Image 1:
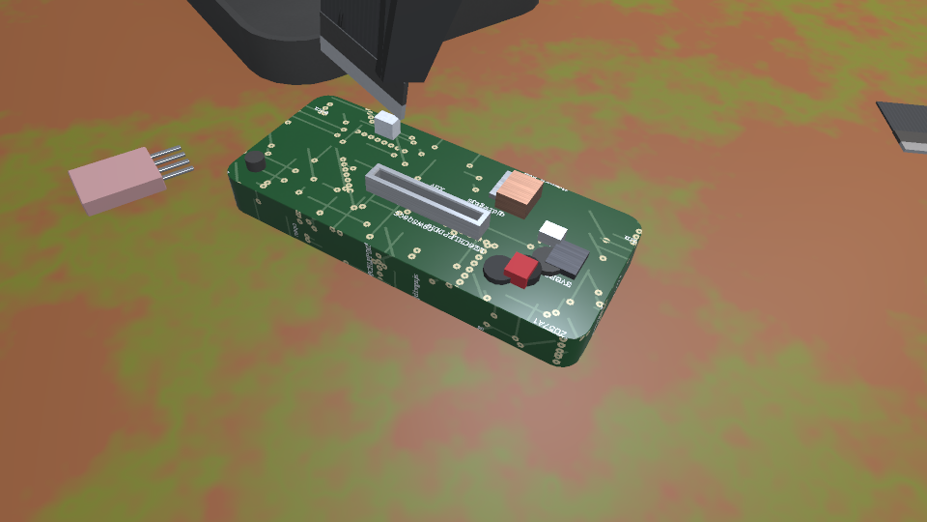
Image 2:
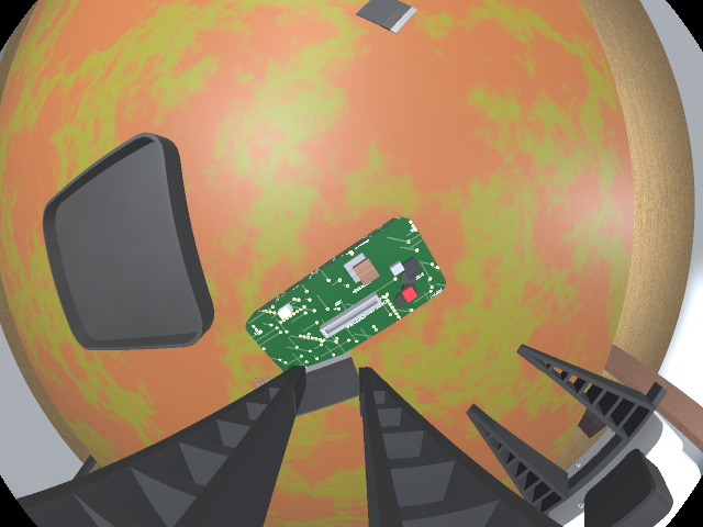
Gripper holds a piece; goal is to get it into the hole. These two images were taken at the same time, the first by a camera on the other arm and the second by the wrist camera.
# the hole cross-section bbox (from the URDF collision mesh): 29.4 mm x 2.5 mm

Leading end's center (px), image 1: (361, 83)
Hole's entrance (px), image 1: (426, 193)
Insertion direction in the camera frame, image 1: [-0.05, 0.66, 0.75]
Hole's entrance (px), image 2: (350, 317)
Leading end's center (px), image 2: (317, 364)
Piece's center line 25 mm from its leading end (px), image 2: (323, 404)
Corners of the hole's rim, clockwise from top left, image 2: (324, 331), (375, 299), (378, 303), (327, 334)
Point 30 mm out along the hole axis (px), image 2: (354, 351)
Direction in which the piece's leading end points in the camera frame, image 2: [-0.19, -0.17, 0.97]
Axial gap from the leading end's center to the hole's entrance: 24 mm
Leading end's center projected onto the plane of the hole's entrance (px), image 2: (320, 335)
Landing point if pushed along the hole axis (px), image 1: (367, 167)
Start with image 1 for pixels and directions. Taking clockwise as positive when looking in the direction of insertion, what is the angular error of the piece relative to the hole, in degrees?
16°
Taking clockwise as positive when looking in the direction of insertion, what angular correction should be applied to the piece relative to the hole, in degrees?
-16°
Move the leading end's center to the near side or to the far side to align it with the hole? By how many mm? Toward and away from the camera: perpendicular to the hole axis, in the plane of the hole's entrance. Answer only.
Near side, 10 mm
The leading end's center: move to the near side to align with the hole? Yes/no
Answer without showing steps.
Yes
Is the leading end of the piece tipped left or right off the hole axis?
Left
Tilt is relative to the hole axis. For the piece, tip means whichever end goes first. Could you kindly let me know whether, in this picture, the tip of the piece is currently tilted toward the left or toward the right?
The tip is tilted toward the left.
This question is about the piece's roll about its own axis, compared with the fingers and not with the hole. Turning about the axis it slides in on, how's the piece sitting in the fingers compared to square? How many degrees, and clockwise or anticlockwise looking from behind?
19 degrees anticlockwise
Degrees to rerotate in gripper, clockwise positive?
+19°
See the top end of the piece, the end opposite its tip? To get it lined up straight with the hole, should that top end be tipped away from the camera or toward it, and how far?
Away from the camera, 6 degrees.
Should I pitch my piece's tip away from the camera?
No.
